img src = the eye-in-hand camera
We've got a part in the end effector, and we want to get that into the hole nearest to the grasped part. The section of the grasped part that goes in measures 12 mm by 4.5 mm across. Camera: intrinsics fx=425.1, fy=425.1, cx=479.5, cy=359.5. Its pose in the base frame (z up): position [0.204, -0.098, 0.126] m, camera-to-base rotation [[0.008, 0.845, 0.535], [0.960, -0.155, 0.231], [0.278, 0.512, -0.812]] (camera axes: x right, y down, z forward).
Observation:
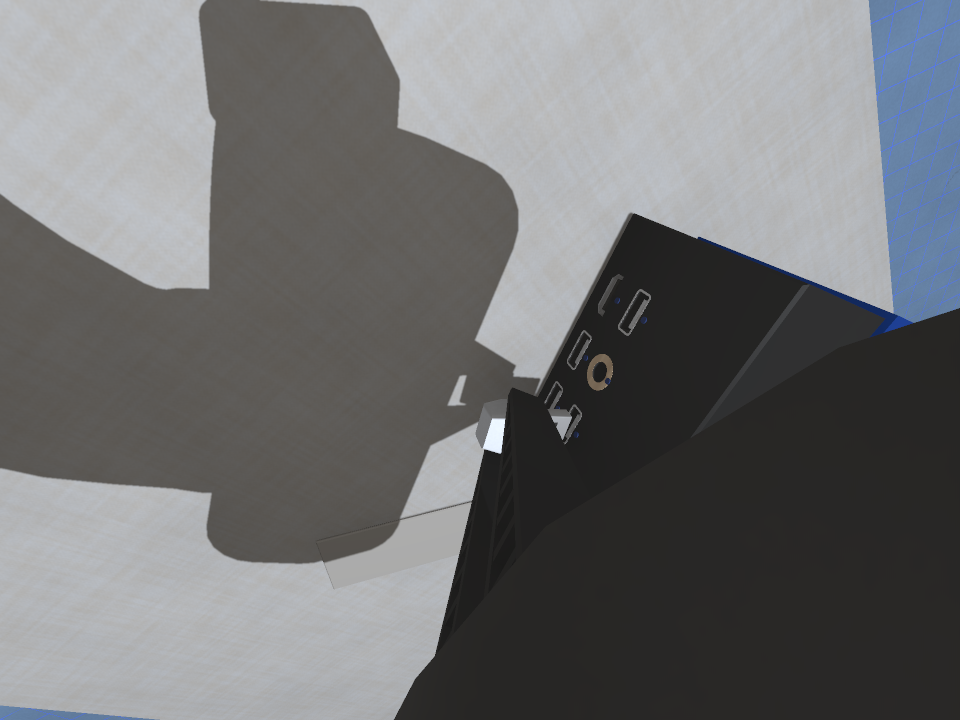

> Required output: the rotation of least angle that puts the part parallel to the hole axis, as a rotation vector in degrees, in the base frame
[0, 0, -7]
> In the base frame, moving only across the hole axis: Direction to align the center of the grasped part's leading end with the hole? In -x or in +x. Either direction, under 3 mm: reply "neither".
neither
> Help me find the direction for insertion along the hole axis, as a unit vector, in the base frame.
[0.39, 0.92, 0.00]
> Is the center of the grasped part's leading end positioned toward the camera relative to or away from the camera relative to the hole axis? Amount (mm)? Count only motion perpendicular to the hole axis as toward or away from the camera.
toward, 1 mm
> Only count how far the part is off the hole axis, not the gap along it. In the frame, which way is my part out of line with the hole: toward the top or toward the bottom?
bottom
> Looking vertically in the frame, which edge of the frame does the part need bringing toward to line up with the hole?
The top edge
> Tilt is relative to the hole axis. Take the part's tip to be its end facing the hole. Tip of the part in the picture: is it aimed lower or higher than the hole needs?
higher
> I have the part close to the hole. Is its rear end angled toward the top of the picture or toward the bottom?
Bottom
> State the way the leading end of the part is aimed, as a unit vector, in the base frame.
[0.27, 0.96, -0.01]
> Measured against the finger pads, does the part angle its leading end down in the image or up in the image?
up
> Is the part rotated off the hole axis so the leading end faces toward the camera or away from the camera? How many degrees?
toward, 4°
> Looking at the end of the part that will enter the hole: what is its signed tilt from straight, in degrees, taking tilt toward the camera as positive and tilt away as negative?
4°
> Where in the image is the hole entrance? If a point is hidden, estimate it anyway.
(569, 424)
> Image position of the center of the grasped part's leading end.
(563, 427)
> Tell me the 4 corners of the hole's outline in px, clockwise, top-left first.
(574, 405), (581, 414), (564, 443), (558, 433)
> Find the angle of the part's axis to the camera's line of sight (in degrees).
57°
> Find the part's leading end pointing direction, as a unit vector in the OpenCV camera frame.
[0.93, 0.08, 0.37]
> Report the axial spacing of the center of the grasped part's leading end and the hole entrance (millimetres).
3 mm
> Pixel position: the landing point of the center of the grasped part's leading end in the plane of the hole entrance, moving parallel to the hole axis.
(570, 428)
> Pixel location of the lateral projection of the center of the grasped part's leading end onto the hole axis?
(562, 423)
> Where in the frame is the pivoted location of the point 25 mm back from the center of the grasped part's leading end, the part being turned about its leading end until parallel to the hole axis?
(500, 418)
